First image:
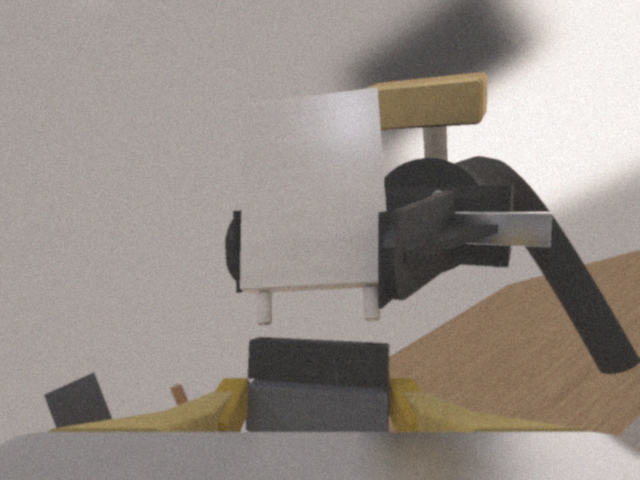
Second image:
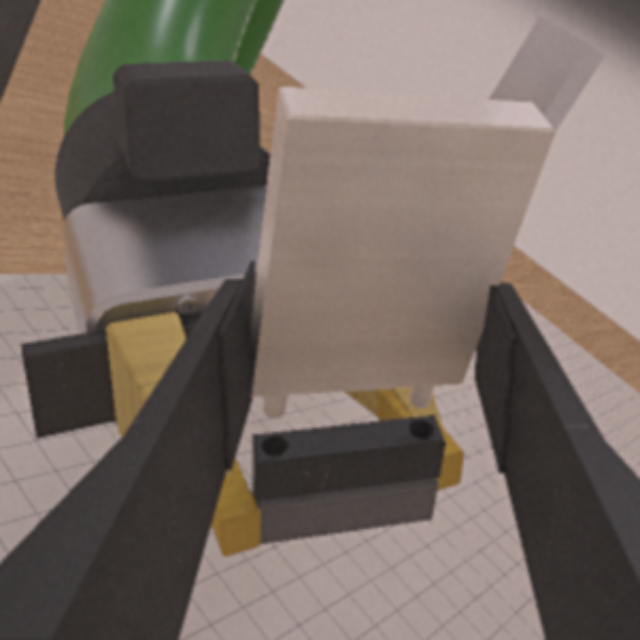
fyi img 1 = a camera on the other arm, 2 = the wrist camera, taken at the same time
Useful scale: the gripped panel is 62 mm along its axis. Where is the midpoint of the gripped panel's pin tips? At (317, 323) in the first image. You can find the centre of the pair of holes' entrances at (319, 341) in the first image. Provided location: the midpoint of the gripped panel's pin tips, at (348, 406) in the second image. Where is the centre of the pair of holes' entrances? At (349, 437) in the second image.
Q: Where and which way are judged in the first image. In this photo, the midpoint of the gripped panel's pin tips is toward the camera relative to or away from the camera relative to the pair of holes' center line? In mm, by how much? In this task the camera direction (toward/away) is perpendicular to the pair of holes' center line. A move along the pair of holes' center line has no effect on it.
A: Toward, 3.0 mm
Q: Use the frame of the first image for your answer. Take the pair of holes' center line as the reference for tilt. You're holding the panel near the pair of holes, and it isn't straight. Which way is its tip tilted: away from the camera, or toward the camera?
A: toward
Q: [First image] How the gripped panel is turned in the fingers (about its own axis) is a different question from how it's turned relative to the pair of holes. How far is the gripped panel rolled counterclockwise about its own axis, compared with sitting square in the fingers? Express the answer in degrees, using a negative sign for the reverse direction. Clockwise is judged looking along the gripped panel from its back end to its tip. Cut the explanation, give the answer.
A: 14
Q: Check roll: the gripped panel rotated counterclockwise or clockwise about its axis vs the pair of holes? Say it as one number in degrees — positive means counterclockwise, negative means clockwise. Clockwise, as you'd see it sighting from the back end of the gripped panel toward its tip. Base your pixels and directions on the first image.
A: 1
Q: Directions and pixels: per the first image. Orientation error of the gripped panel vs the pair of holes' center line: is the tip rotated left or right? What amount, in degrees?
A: Right, 3°
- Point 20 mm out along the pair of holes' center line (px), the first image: (321, 263)
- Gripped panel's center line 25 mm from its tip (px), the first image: (314, 227)
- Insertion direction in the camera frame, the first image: [-0.02, 0.99, -0.12]
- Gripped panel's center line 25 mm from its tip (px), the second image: (372, 307)
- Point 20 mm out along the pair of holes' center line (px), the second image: (357, 354)
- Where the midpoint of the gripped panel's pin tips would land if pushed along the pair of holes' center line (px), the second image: (347, 425)
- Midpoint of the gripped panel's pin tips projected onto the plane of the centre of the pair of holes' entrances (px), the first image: (316, 342)
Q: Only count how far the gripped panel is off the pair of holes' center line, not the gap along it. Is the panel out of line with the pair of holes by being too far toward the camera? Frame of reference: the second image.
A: No
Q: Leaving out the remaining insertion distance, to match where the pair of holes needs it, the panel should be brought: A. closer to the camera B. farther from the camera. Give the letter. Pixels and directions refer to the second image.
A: A
